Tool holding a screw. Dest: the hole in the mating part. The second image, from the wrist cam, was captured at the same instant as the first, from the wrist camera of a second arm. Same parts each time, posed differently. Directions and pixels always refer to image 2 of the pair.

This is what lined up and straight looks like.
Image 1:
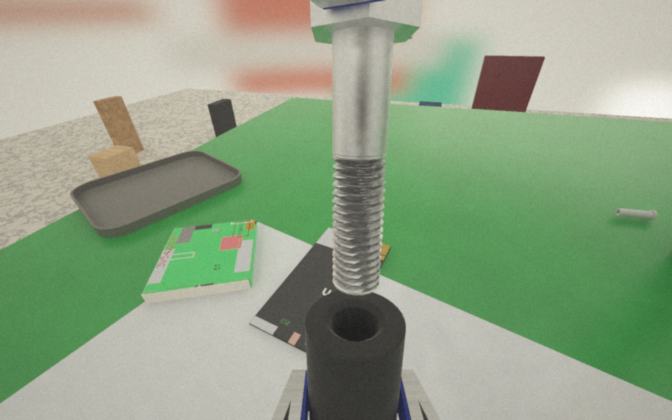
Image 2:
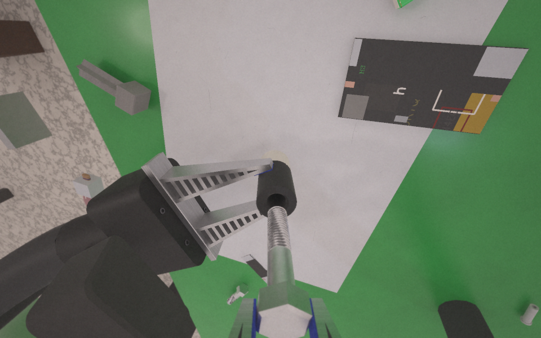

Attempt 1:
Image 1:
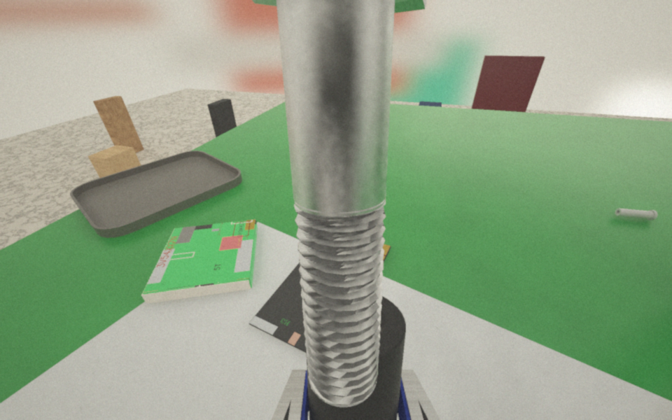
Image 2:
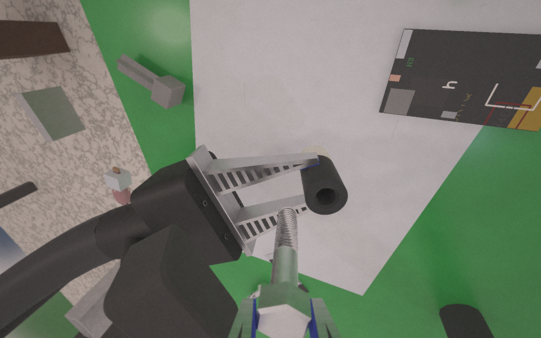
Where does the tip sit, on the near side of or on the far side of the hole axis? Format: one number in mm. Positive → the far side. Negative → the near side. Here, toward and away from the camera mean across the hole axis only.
0.8
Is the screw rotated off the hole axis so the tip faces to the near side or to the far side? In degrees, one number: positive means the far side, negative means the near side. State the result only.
1
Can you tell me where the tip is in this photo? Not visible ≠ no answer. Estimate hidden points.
(287,214)
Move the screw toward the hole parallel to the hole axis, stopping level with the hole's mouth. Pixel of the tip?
(287,205)

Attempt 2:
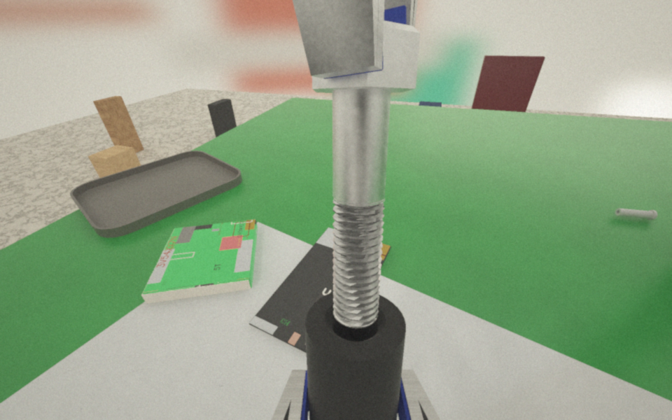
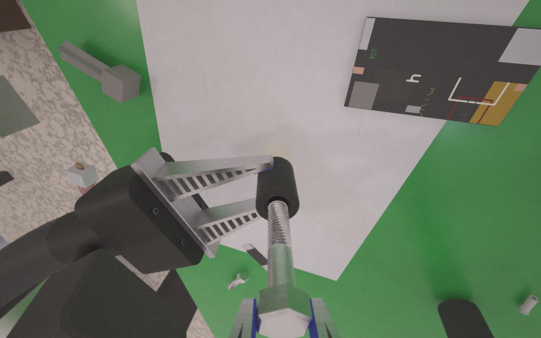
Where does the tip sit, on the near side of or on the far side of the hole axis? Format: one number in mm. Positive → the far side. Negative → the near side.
0.1
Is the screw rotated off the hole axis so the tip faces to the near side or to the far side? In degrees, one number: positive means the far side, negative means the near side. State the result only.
0
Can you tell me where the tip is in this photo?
(277,207)
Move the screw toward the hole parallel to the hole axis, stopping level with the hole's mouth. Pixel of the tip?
(277,206)

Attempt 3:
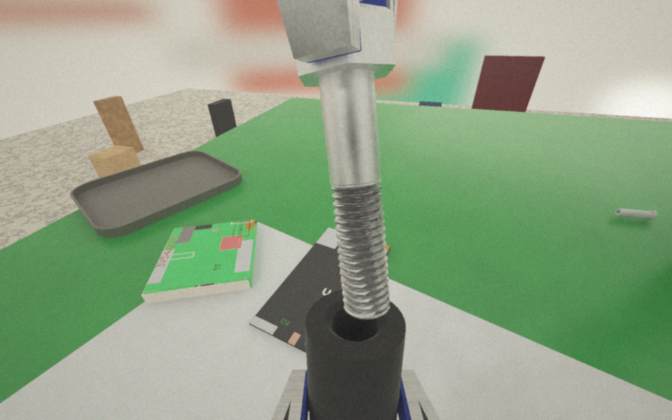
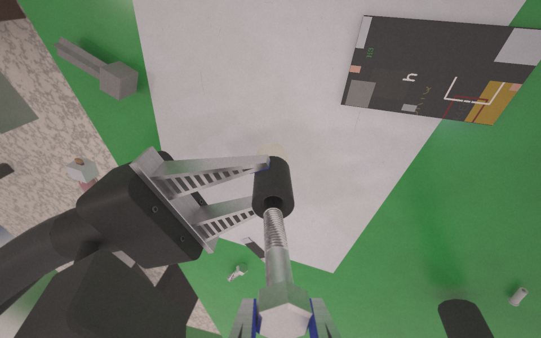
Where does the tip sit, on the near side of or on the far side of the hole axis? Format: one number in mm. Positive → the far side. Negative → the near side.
3.2
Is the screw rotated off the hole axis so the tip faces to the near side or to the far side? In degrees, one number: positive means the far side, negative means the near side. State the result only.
8
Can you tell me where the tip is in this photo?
(272,215)
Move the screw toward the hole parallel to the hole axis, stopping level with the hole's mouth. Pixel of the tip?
(272,209)

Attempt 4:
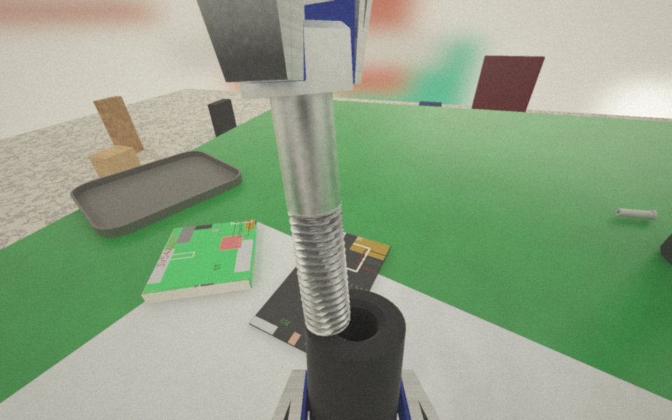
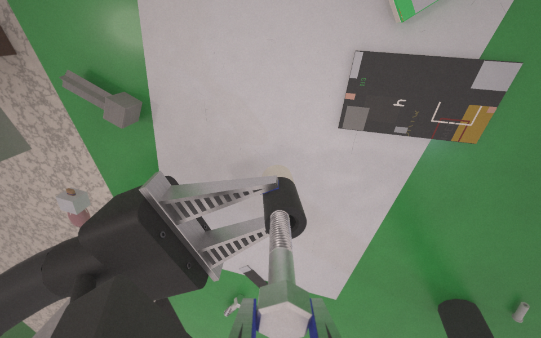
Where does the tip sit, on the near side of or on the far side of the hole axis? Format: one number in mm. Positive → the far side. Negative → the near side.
-6.6
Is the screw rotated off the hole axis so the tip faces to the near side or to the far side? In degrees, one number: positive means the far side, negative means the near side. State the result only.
4
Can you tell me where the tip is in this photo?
(279,217)
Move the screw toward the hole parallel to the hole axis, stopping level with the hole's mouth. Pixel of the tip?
(279,217)
